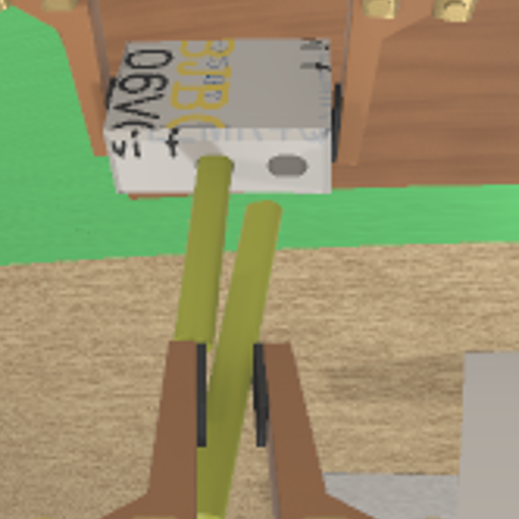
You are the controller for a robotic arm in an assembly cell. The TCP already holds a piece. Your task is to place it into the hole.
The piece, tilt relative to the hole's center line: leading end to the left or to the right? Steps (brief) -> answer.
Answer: Leading end at (264, 208)
50 mm back along its center line: (219, 435)
If it were straight, that would be at (249, 422)
The difference has a component of 30.4 px to the left
At about 5.95 px/mm, that's 30.4 / 5.95 = 5.1 mm
Its tail end leans asin(5.1 / 50) = 6° that way, so its leading end points to the right
Answer: right
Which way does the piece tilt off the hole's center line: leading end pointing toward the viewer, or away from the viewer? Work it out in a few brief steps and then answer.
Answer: If it were straight, the piece would be seen about 45° from end-on
It's seen about 52° from end-on
Its tail end leans 52 - 45 = 7° away from the viewer, so its leading end points toward the viewer
Answer: toward
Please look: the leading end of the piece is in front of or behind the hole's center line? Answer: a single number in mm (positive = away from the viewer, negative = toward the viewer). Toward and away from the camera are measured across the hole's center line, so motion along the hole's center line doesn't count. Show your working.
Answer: Leading end at (264, 208), hole at (287, 166)
Gap along the axis ≈ 17.6 mm
Pushed straight in, it lands at (268, 150)
Its miss has a component of 14.7 px toward the viewer
Scale that way ≈ 3.47 px/mm
Offset = 14.7 / 3.47 = 4.2 mm
Answer: -4.2
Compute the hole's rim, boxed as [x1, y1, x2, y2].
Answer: [267, 155, 307, 177]
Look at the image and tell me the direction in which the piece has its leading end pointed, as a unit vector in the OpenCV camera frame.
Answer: [0.19, -0.87, 0.45]
